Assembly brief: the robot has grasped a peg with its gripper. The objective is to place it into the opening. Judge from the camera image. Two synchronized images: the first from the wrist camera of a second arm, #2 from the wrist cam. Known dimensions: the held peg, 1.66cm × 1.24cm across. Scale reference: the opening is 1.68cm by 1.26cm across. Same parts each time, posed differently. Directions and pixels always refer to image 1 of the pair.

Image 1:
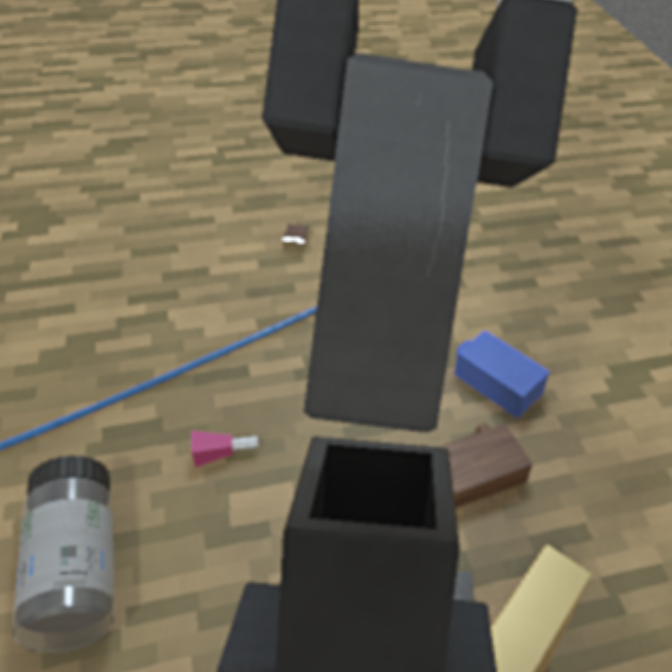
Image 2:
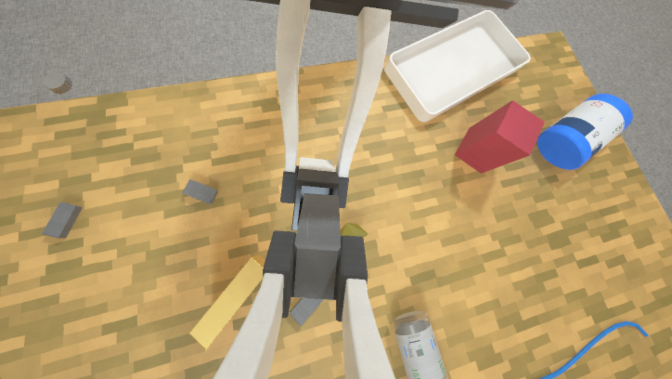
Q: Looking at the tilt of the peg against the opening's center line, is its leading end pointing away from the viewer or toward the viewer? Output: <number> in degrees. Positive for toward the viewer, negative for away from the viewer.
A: 6

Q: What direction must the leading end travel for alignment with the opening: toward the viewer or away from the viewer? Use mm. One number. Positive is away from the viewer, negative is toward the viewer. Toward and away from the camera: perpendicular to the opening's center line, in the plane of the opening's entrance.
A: 1.5

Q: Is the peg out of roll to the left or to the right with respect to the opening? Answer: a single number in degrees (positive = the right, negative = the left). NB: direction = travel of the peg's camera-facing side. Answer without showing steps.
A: 3
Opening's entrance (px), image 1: (376, 482)

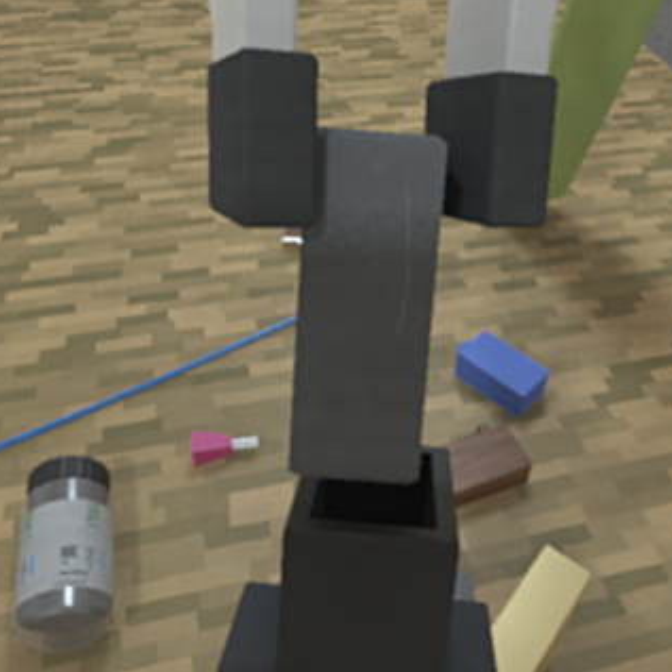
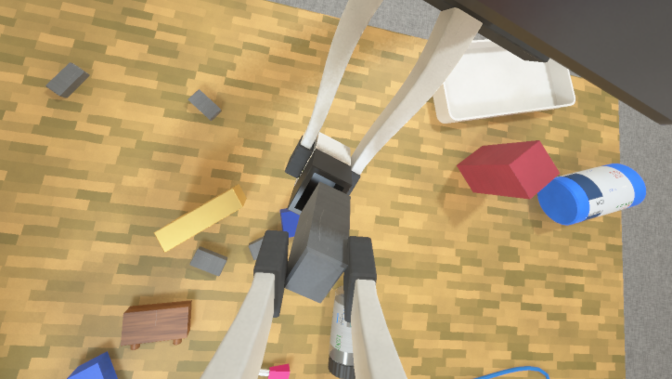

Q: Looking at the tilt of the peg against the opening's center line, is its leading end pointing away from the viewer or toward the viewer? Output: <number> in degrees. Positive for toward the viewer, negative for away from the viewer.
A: 6

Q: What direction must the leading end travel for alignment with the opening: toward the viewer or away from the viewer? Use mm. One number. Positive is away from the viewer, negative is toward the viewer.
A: 0.7

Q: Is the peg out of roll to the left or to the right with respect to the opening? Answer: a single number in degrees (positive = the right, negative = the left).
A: 1
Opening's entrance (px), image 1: (376, 482)

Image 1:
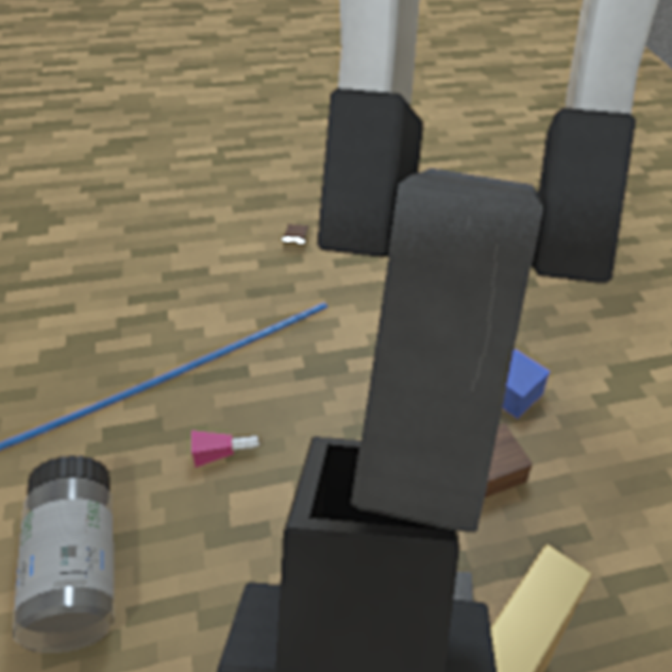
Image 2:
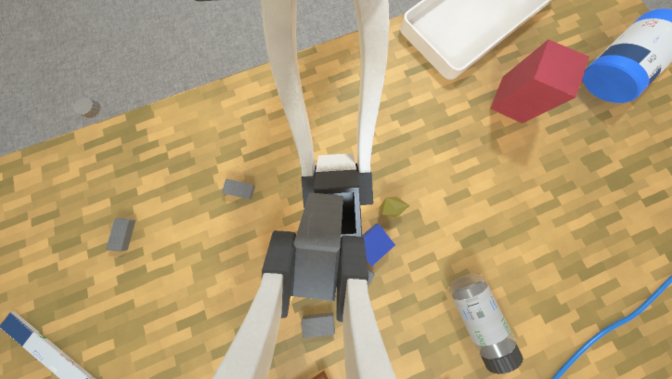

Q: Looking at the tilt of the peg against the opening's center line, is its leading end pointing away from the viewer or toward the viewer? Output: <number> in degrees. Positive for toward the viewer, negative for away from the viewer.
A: 0

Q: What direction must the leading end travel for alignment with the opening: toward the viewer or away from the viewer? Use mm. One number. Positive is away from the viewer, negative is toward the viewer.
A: 0.6

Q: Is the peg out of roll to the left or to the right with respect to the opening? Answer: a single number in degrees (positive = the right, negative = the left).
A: -8
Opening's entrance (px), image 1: (376, 482)

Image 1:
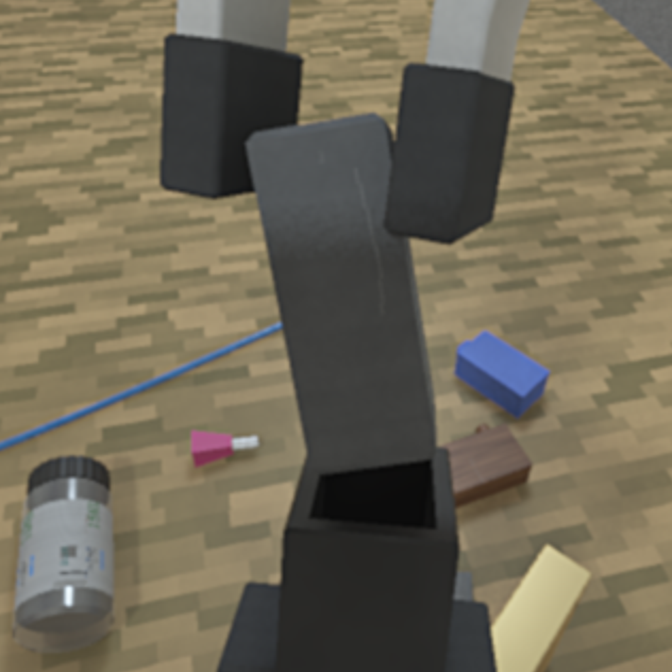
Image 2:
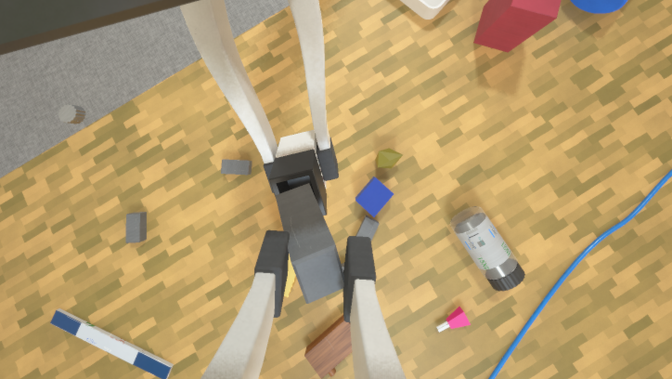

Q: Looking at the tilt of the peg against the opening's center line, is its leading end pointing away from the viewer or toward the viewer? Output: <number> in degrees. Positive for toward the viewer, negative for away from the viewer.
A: 5

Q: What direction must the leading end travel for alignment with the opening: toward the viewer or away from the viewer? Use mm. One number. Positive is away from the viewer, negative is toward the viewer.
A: 0.0

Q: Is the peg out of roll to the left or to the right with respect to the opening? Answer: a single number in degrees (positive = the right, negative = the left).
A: -1
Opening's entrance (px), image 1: (376, 482)

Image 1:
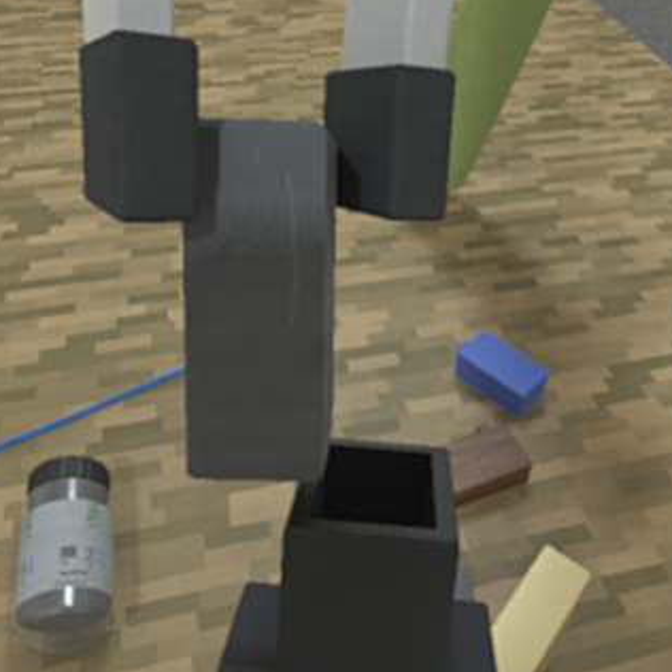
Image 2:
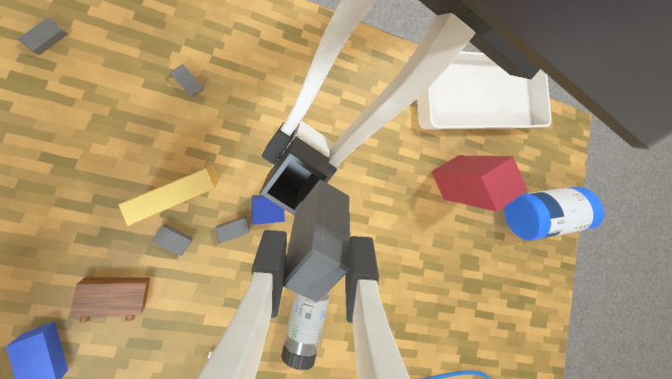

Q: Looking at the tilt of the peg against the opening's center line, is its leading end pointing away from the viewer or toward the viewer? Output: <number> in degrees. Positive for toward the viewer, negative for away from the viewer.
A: 7

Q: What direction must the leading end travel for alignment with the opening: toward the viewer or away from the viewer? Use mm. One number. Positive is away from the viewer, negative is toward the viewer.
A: 2.1

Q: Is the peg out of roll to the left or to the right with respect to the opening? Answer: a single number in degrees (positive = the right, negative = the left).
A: 2
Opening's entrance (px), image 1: (376, 482)

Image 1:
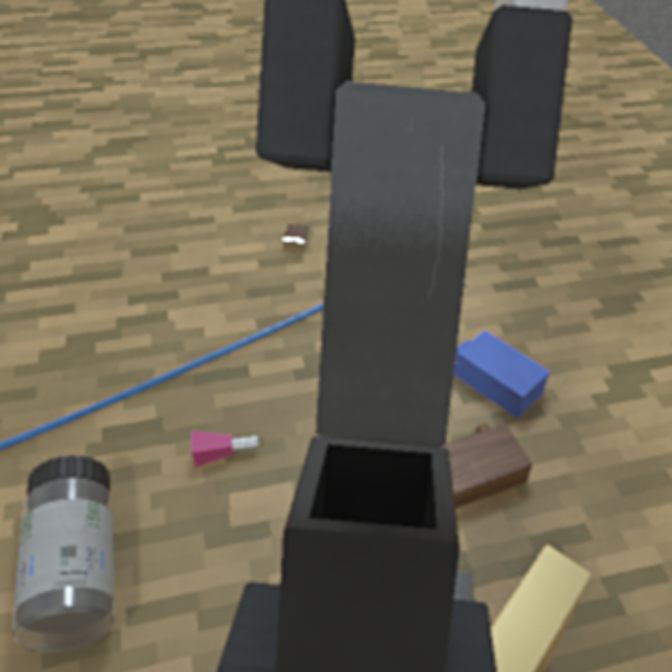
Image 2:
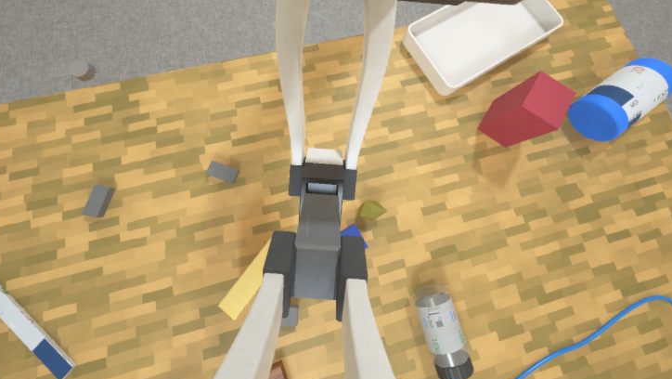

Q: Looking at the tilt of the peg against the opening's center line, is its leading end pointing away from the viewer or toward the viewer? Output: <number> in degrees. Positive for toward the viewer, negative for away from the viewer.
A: 0

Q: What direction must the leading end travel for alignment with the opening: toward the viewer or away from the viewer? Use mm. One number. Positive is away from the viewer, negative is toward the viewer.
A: 0.0

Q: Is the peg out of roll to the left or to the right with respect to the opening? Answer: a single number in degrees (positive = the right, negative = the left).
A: 0
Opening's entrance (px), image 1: (376, 482)
